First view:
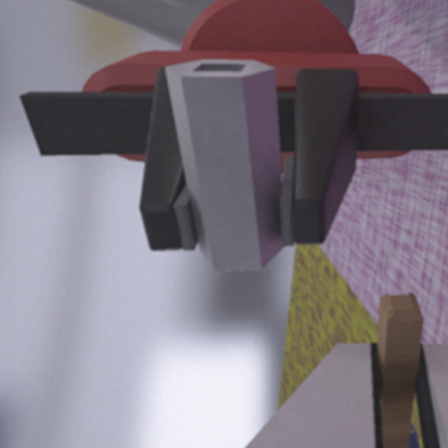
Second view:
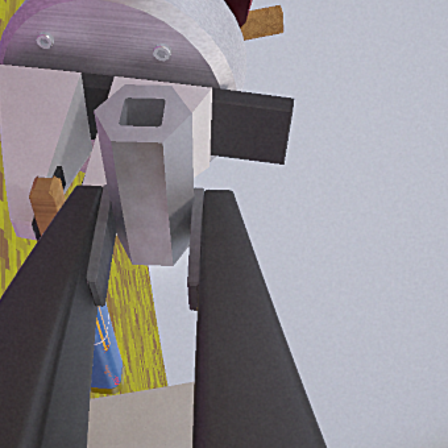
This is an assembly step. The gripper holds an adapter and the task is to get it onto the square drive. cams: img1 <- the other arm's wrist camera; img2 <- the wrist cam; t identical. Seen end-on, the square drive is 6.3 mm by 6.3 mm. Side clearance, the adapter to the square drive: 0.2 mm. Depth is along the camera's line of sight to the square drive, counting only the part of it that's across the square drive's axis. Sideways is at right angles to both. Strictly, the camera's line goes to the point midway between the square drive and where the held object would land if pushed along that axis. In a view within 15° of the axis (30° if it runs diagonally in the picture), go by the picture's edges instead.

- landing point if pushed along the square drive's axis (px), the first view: (244, 258)
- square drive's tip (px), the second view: (43, 183)
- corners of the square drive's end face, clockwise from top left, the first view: (383, 292), (413, 290), (421, 312), (389, 314)
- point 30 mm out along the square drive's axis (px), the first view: (416, 125)
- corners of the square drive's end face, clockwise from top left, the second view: (35, 174), (57, 175), (52, 193), (30, 191)
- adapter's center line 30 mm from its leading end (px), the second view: (143, 124)
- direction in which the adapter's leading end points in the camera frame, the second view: [-0.10, 0.70, 0.71]
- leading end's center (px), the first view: (243, 248)
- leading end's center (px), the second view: (155, 237)
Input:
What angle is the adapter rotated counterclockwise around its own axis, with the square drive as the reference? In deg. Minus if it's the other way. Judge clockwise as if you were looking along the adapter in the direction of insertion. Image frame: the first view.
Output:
0
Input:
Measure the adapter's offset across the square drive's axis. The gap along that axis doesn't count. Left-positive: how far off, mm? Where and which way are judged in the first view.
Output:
27.1 mm
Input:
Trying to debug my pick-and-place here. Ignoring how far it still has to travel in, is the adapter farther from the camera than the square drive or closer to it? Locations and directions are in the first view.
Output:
Farther
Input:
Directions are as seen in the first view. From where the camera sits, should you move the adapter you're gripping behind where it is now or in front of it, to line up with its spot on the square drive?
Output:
In front
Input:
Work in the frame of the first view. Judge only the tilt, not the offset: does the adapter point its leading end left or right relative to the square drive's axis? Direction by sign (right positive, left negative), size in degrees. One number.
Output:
-1
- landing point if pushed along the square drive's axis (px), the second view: (156, 244)
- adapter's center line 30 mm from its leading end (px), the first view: (222, 85)
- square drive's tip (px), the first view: (401, 301)
